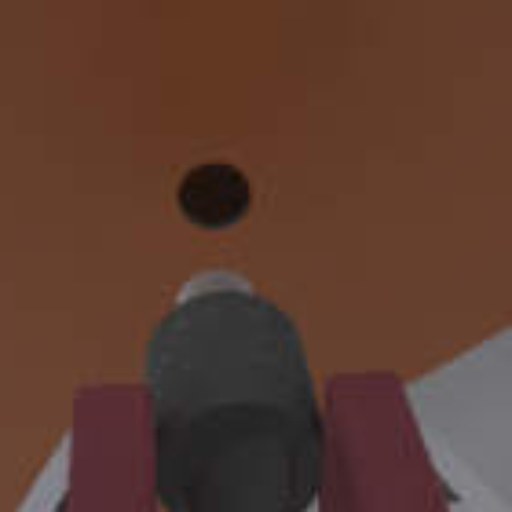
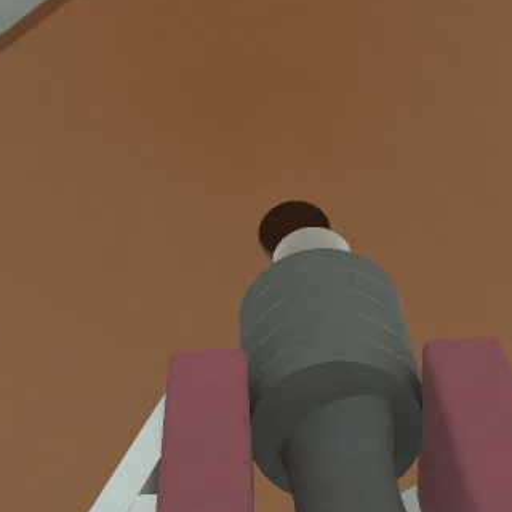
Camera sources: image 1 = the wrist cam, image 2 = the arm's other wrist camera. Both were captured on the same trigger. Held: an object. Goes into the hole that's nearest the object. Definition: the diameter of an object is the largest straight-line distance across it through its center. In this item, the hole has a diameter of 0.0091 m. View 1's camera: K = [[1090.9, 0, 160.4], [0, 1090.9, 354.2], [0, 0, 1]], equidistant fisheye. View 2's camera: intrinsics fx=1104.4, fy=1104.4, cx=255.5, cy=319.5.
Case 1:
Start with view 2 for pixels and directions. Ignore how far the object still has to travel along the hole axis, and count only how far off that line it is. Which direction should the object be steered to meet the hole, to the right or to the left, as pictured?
It should be steered to the left.
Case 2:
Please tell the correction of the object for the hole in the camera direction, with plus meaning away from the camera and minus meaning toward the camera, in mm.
+5.0 mm
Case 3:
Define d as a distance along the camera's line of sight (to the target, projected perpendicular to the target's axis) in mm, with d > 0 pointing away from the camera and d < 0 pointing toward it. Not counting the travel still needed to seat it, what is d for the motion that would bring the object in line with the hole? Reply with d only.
5.0
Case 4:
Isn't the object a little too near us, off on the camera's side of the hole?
Yes
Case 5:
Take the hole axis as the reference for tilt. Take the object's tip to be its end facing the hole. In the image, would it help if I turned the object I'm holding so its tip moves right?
No
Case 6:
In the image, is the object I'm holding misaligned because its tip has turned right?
Yes
